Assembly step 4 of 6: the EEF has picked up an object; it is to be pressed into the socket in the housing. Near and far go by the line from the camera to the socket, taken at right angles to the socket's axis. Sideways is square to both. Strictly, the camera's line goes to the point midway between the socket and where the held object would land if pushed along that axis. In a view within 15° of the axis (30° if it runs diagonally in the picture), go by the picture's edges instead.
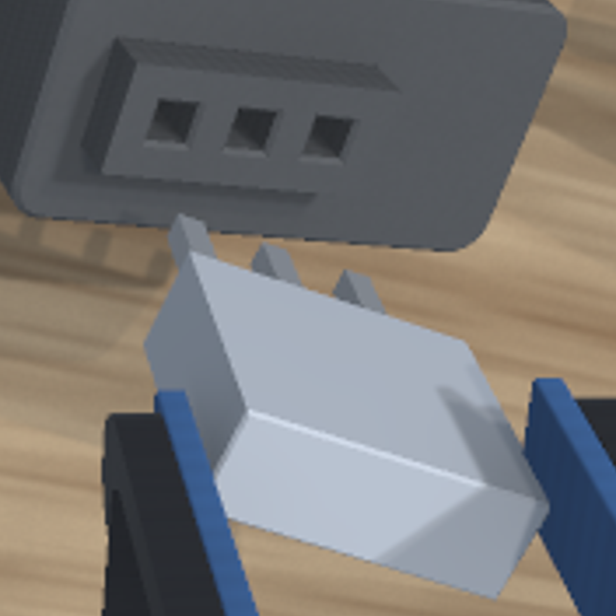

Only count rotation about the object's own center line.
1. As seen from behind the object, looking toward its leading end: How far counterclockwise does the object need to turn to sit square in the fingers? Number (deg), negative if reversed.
+21
